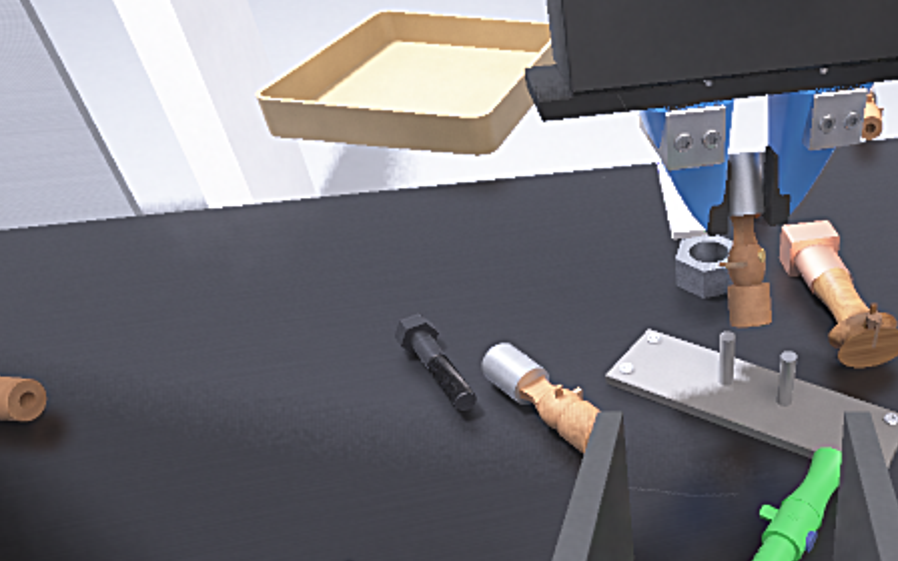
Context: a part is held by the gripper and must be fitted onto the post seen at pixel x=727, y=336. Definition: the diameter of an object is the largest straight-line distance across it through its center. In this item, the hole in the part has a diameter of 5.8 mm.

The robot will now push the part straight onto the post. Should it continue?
No. Swing the part's top 7° right and 29° to the near side, pivoting on its leading end. Move the part 7.9 mm left and 2.7 mm to the near side. Then guide it straight on.
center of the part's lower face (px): (751, 323)
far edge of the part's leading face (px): (752, 320)
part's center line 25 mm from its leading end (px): (745, 249)
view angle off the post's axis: 52°
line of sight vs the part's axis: 81°
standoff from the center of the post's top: 3.7 mm
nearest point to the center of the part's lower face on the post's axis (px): (727, 327)
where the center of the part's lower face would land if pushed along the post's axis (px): (750, 332)
